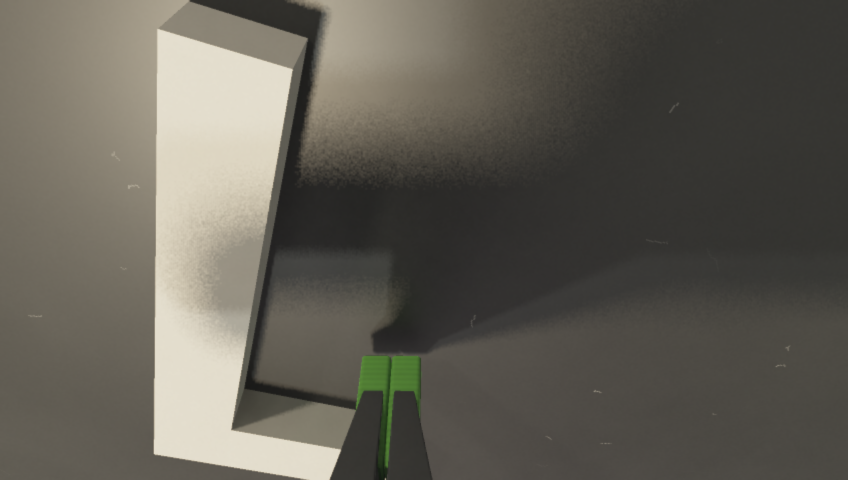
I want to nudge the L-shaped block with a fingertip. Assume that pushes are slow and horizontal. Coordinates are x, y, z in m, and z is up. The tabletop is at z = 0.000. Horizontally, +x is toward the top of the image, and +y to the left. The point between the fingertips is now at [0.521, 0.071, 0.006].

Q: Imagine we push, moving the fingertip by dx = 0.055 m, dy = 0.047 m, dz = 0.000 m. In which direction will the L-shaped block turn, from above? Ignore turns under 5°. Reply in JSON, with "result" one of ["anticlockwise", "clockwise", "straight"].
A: {"result": "anticlockwise"}

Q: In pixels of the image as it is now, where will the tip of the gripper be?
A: [128, 174]

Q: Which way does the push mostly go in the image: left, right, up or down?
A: left

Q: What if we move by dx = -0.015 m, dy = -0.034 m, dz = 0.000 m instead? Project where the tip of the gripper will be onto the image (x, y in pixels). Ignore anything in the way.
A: [524, 403]
